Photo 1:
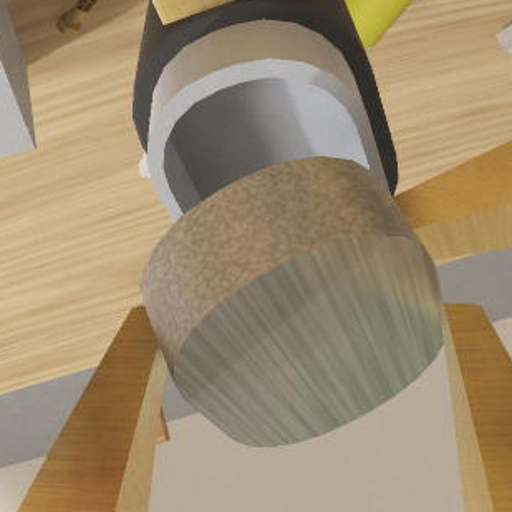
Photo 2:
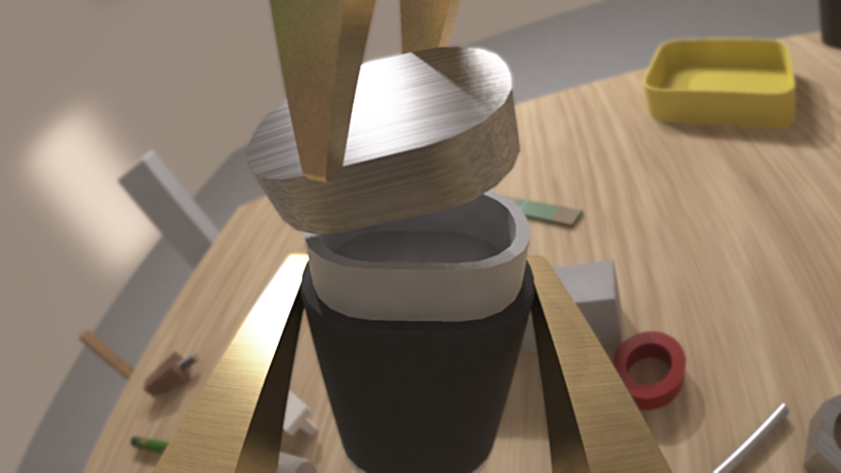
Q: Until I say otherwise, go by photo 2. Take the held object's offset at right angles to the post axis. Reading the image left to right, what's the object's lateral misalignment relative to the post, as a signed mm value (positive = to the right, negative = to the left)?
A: -5.5 mm
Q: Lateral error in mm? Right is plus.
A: -5.5 mm
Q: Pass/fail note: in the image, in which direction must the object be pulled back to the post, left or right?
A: Right
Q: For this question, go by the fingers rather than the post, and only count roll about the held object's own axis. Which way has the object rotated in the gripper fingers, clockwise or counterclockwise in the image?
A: Counterclockwise
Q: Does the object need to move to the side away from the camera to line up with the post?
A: No
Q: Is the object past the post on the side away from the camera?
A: Yes
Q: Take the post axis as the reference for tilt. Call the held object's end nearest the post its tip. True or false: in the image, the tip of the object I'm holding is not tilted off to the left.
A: True
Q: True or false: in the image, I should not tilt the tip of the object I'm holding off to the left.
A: False
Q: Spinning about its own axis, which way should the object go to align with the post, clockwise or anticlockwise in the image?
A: It should go clockwise.
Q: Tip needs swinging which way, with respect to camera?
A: Toward the camera.
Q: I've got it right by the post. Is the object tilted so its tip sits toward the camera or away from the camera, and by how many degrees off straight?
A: Tip away from the camera, 13°
